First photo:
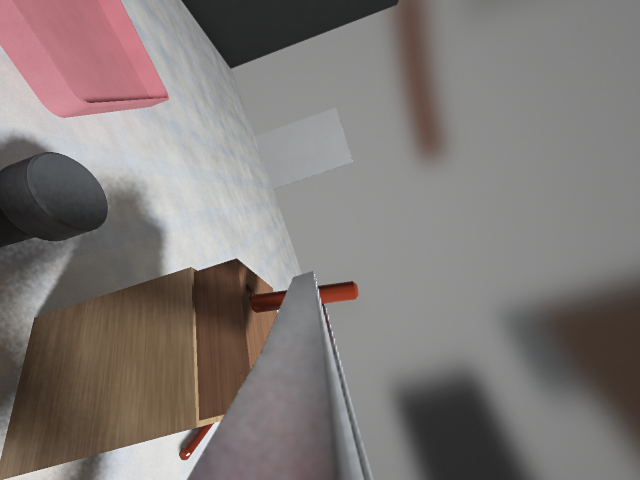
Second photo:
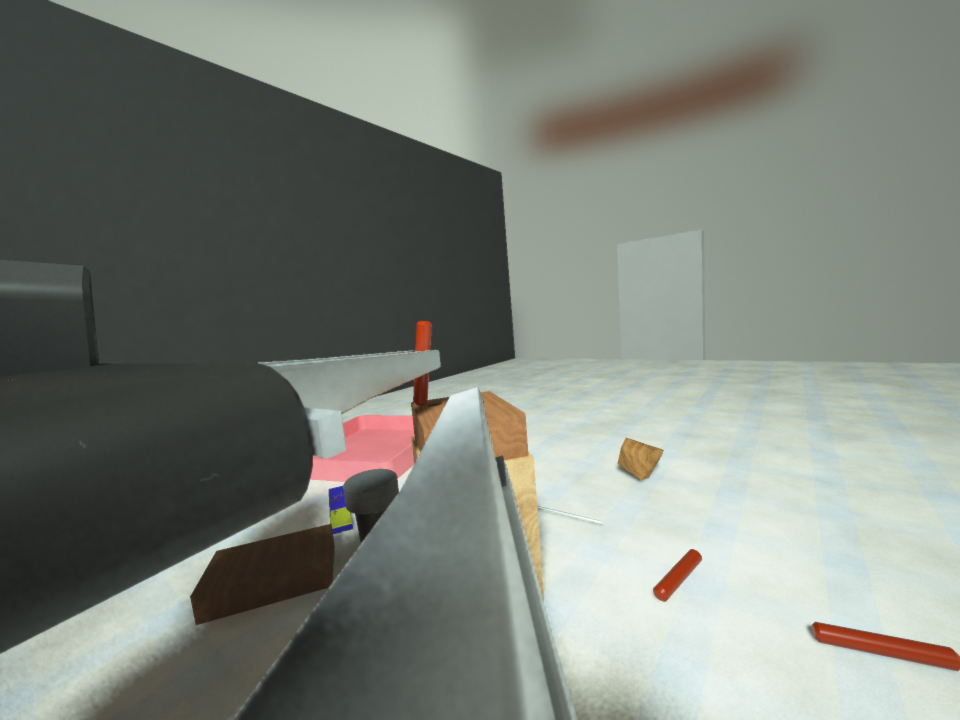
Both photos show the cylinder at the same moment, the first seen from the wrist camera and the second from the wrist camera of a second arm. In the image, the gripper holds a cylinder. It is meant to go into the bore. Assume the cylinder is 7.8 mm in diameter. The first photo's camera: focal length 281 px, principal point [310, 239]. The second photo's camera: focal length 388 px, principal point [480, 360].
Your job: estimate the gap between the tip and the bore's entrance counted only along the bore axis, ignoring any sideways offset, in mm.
3
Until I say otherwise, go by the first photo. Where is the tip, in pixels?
[252, 304]
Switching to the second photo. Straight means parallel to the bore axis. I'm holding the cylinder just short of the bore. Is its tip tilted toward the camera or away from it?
Away from the camera.
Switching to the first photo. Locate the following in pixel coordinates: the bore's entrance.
[250, 292]
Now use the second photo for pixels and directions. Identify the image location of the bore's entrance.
[433, 404]
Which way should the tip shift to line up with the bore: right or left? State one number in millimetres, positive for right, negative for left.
7
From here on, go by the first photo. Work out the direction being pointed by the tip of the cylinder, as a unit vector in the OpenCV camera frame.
[-0.99, 0.14, 0.02]
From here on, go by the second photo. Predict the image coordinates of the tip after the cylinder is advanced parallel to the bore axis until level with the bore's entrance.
[420, 409]
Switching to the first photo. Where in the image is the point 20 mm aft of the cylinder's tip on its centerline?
[298, 297]
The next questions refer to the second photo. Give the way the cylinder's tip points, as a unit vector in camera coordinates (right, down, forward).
[-0.08, 0.98, 0.20]
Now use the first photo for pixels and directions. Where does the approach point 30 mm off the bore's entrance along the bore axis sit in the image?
[311, 273]
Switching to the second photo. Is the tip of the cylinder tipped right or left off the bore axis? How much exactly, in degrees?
9° left
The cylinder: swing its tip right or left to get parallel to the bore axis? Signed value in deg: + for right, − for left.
9
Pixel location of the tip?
[420, 404]
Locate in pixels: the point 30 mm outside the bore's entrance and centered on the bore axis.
[427, 352]
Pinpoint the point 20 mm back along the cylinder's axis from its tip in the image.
[422, 368]
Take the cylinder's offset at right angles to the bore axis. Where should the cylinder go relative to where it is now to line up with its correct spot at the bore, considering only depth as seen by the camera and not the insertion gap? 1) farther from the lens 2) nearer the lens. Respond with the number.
1
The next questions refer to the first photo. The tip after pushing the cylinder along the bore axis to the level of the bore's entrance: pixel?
[245, 306]
